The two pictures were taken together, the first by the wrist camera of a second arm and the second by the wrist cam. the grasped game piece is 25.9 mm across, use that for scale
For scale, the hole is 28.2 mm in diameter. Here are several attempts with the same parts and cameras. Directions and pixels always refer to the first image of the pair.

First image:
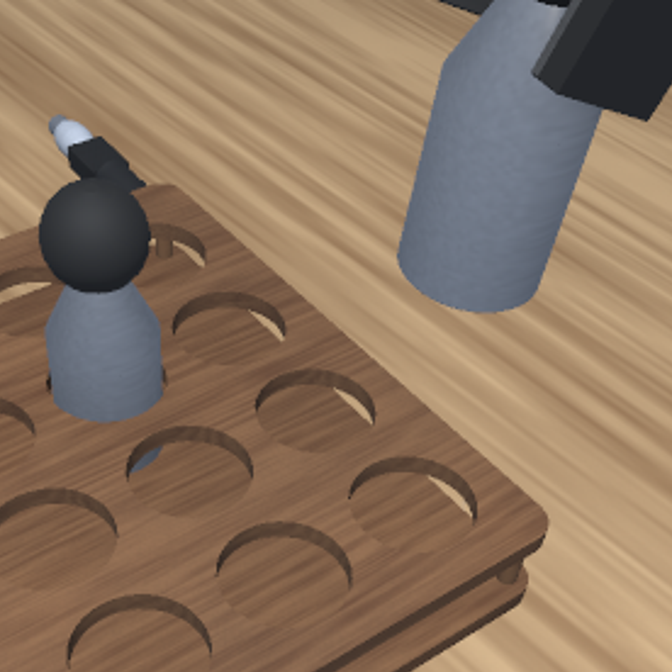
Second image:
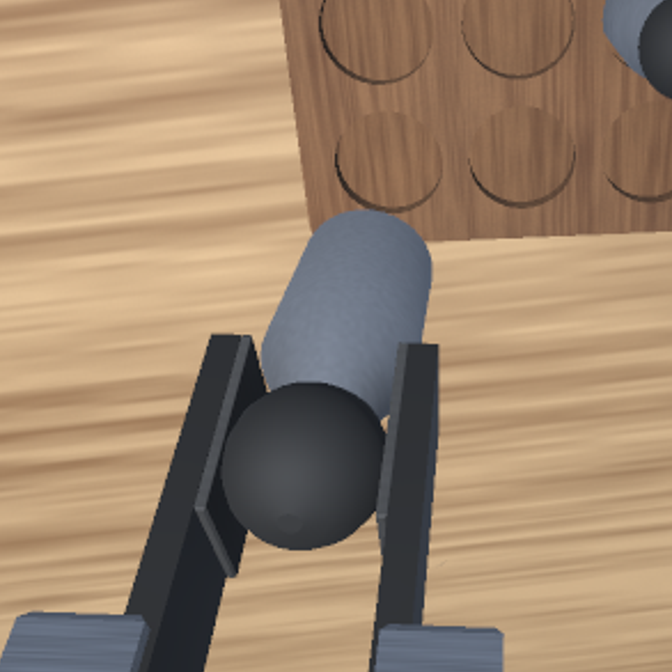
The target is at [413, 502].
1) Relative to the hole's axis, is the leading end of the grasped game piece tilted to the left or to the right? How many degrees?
4 degrees left
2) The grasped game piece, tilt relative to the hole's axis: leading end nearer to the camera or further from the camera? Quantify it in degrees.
1 degree nearer
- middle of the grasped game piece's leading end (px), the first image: [467, 268]

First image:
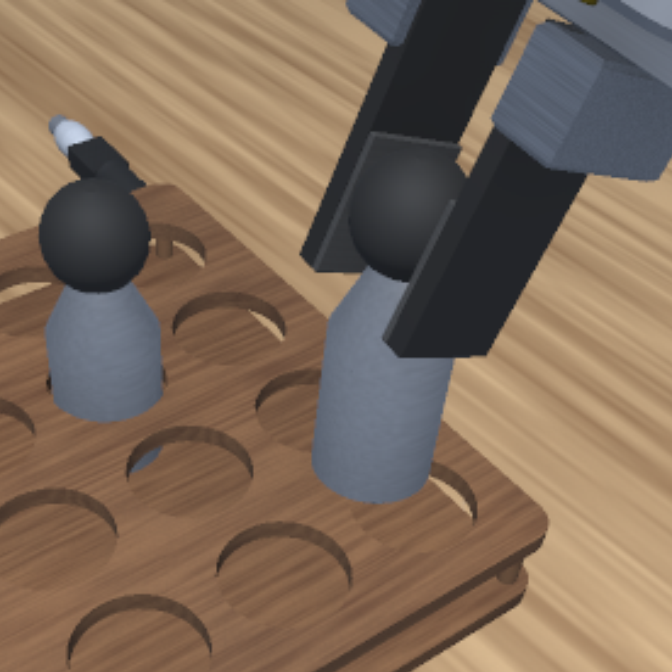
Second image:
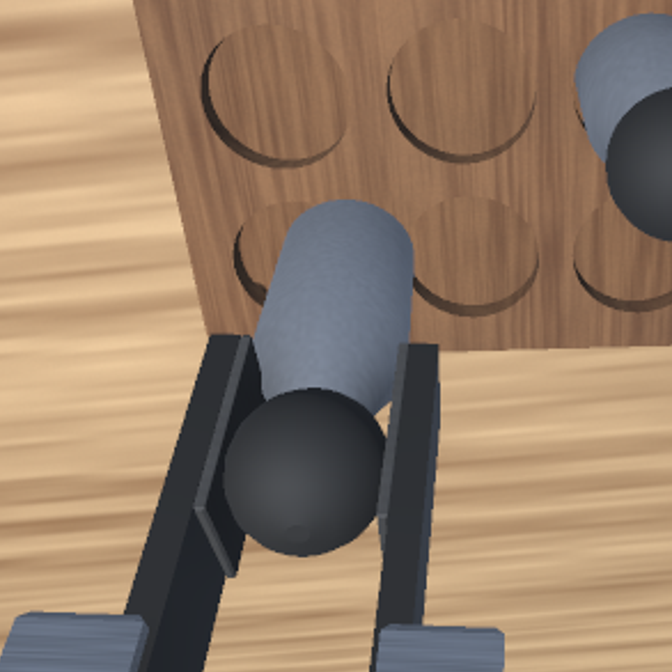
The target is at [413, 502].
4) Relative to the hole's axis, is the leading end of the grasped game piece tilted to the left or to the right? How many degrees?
0 degrees
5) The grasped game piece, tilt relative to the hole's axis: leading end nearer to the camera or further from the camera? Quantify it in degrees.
5 degrees nearer
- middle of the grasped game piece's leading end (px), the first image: [370, 464]

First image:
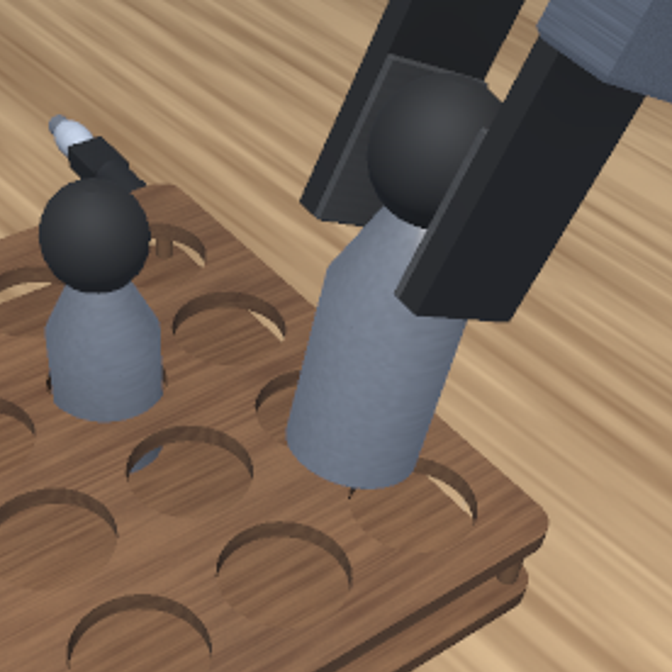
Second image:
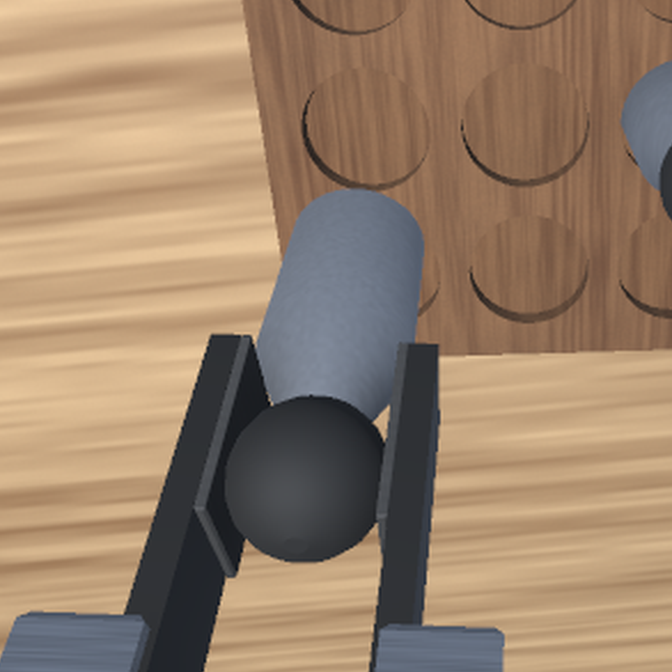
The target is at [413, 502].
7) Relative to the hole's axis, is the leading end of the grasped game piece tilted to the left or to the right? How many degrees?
7 degrees left
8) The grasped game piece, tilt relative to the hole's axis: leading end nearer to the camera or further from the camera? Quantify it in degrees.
9 degrees nearer
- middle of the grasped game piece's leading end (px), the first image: [350, 446]

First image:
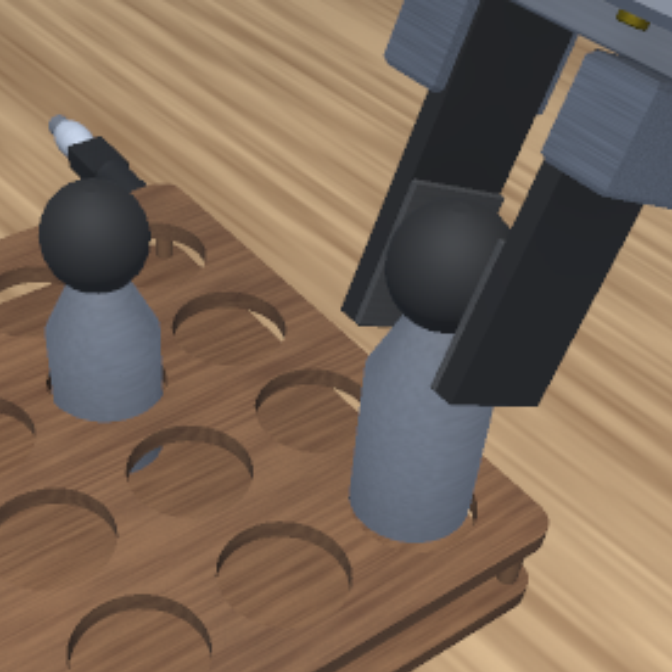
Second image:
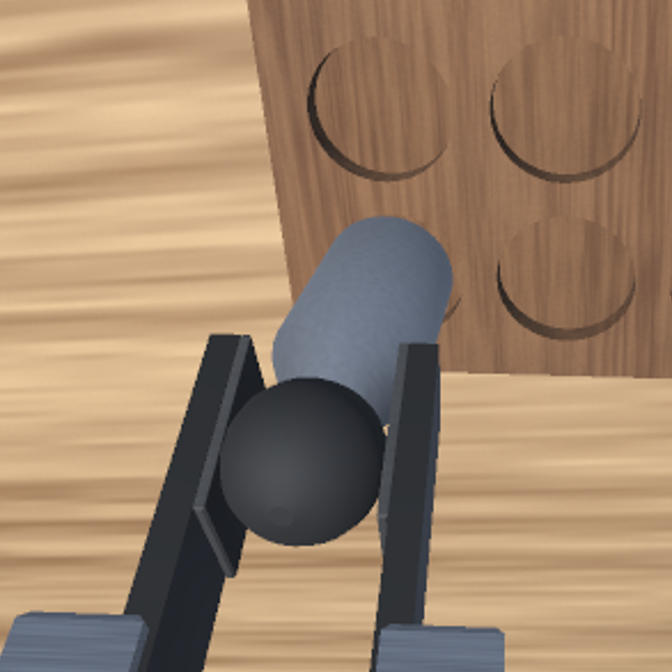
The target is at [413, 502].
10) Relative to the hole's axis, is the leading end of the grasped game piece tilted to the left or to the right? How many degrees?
1 degree right
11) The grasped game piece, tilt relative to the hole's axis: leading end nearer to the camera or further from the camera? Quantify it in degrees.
1 degree nearer
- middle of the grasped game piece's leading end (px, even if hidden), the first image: [408, 499]
